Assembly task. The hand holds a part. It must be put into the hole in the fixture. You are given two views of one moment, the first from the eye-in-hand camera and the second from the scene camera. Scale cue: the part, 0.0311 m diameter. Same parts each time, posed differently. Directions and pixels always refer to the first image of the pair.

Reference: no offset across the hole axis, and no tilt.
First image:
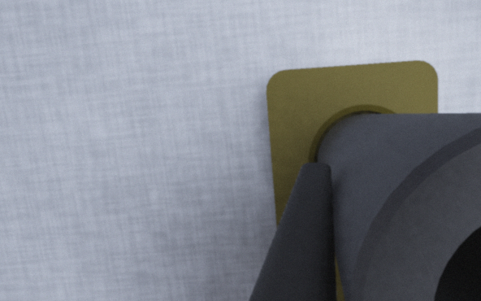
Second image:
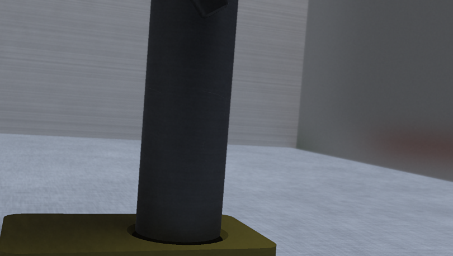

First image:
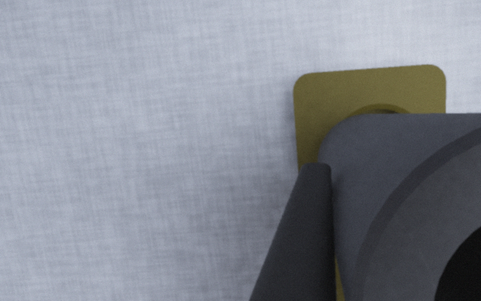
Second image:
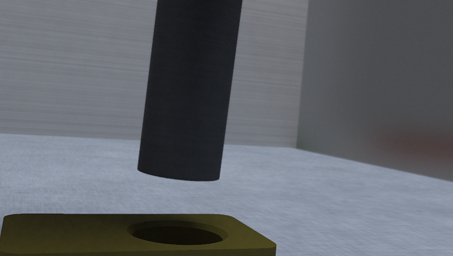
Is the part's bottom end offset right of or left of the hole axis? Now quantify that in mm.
left, 7.5 mm

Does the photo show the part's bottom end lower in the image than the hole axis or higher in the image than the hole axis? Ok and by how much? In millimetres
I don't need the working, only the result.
higher, 0.2 mm

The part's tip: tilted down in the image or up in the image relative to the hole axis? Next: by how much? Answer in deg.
down, 3 degrees

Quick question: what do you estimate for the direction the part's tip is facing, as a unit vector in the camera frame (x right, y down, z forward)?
[0.02, -0.22, 0.98]

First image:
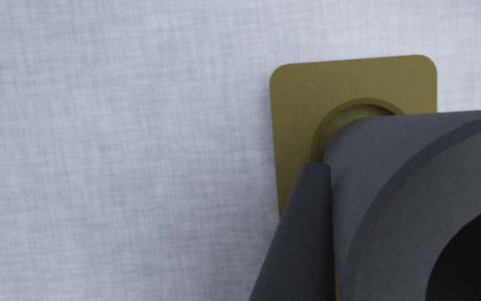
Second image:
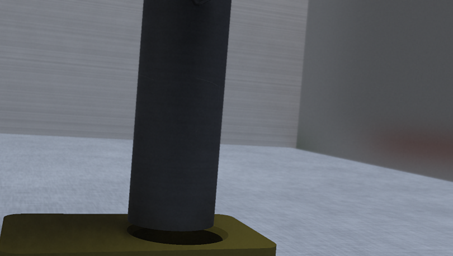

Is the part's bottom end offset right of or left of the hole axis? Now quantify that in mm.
right, 1.3 mm

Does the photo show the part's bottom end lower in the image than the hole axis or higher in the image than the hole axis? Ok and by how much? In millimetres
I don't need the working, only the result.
lower, 3.2 mm

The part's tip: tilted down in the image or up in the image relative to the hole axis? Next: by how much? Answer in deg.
0 degrees

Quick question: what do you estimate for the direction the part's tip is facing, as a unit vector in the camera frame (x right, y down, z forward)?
[0.04, -0.20, 0.98]

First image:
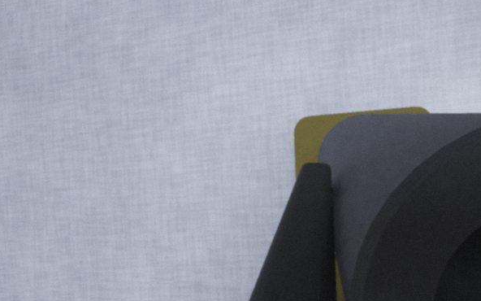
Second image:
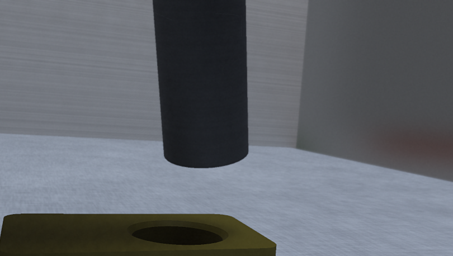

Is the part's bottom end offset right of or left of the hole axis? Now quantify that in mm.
right, 0.6 mm

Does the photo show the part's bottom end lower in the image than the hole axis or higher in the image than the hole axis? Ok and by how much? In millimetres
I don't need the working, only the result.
higher, 8.3 mm

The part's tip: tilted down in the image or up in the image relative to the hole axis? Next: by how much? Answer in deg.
up, 11 degrees

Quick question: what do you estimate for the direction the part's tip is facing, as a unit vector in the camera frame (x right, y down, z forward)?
[0.02, -0.22, 0.98]

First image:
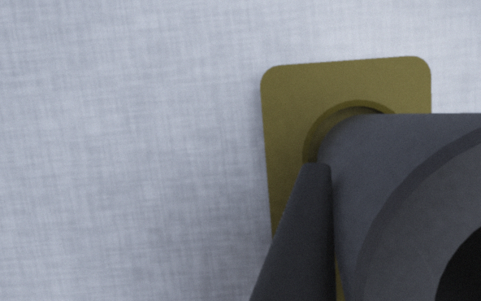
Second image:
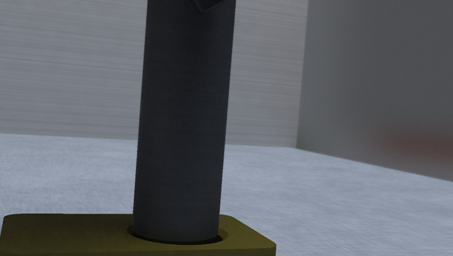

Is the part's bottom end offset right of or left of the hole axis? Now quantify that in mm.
right, 2.0 mm

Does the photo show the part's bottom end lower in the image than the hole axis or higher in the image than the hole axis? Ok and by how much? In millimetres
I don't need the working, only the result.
lower, 1.5 mm

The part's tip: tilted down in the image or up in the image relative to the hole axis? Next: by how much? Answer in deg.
0 degrees

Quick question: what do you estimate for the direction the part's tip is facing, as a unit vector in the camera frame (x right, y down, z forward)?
[0.02, -0.21, 0.98]
